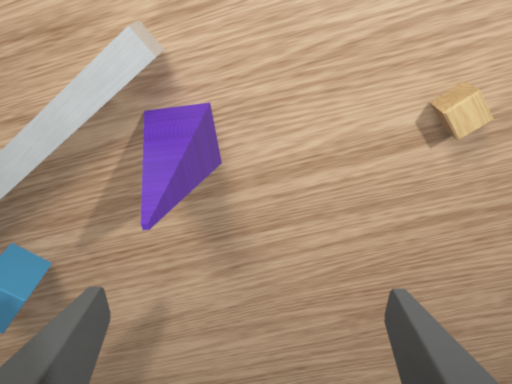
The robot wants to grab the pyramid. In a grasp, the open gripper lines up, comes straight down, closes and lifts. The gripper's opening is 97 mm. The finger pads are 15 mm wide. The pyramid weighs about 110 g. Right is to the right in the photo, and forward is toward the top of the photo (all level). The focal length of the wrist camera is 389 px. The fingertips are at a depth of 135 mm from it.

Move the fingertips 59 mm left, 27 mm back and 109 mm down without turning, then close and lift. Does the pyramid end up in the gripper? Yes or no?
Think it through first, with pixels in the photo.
Open fingertips: (81, 202) and (235, 202)
Their height above the table: 83 mm
Way in: clear.
The fingers overlap it by 40 mm from their tips.
Width at the pads: 19 mm
Once gripped, the pads press on it about 10° from head-on.
Weight: about 110 g
Center of mass: (176, 155), 6 mm horizontally from the middle of where it's gripped
The pads can hold that.
Answer: Yes

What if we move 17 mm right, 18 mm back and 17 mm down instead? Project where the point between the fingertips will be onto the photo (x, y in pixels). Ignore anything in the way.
(291, 302)

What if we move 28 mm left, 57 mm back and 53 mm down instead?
(199, 304)

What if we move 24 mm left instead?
(179, 301)

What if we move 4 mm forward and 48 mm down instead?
(249, 215)

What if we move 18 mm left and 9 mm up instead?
(190, 321)

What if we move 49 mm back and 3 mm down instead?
(248, 382)

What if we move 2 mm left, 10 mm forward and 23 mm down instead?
(244, 239)
